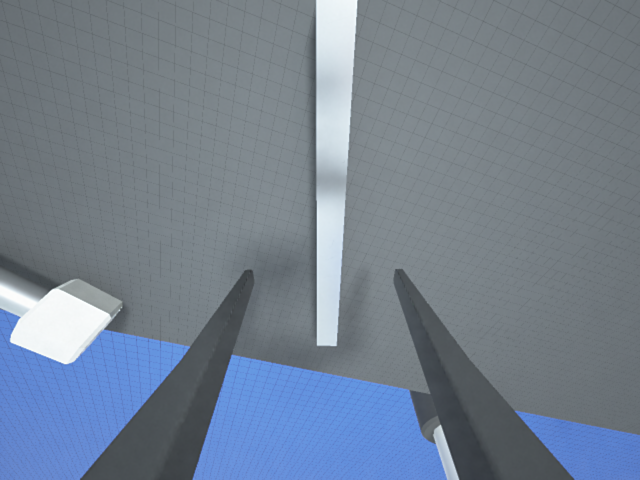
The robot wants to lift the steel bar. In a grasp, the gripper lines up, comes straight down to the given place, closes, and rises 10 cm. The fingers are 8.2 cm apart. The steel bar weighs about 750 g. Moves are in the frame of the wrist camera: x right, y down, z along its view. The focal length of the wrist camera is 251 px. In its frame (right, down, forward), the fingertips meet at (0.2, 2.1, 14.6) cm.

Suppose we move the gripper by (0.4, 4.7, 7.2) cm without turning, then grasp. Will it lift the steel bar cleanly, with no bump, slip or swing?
No
